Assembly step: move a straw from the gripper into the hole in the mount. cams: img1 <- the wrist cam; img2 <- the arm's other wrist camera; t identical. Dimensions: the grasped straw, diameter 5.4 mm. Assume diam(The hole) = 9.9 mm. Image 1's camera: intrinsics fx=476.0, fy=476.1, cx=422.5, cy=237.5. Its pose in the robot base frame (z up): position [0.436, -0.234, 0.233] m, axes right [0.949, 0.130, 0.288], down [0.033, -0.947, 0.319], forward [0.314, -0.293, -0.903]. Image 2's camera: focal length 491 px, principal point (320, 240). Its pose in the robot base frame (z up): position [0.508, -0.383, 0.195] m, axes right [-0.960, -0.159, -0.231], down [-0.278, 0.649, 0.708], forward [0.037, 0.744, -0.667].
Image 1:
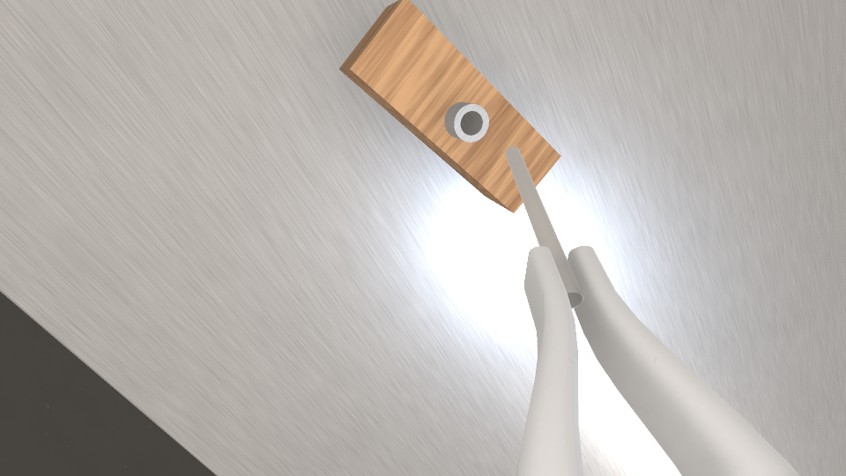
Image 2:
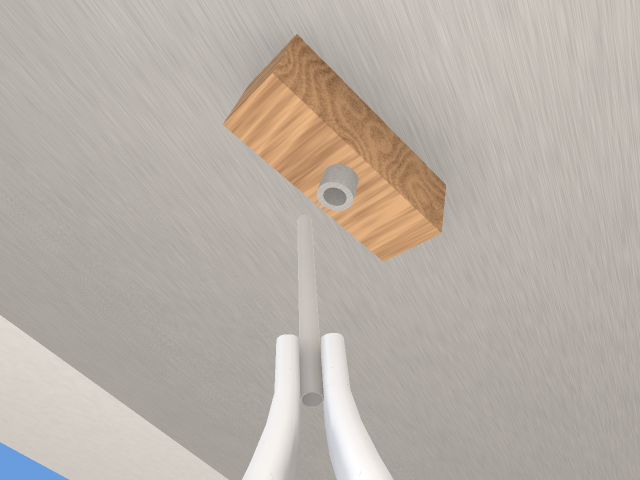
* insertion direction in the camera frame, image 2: [0.23, -0.71, 0.67]
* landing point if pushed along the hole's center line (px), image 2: (320, 178)
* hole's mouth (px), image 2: (334, 196)
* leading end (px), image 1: (512, 152)
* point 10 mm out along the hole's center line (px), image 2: (329, 213)
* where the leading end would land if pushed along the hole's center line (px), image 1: (485, 143)
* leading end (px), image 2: (304, 221)
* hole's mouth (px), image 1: (471, 123)
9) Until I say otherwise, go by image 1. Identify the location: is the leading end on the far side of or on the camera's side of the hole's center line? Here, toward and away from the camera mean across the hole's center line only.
far side
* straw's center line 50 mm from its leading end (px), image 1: (542, 226)
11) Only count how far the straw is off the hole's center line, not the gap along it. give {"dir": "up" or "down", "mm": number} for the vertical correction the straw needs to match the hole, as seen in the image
{"dir": "up", "mm": 6}
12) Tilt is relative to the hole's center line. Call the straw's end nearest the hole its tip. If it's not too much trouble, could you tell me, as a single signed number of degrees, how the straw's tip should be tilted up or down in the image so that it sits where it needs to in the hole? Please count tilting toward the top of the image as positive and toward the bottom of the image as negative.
-19°
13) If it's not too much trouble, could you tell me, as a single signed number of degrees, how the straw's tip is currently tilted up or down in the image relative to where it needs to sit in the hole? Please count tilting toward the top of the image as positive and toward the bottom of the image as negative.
+19°
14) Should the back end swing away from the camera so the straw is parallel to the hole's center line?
yes
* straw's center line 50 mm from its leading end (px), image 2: (308, 309)
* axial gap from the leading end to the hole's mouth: 25 mm
